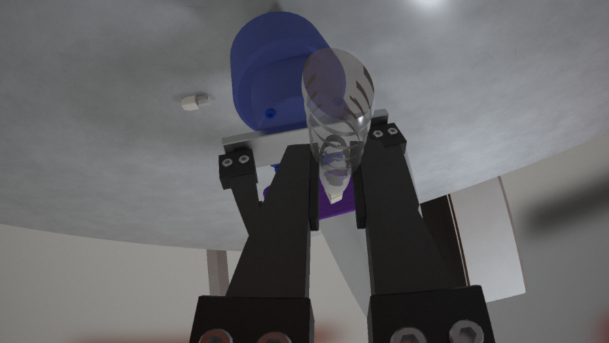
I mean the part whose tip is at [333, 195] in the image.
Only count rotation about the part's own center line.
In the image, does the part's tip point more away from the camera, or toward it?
away

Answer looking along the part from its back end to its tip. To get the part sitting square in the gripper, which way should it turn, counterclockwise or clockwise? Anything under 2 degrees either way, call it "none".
clockwise
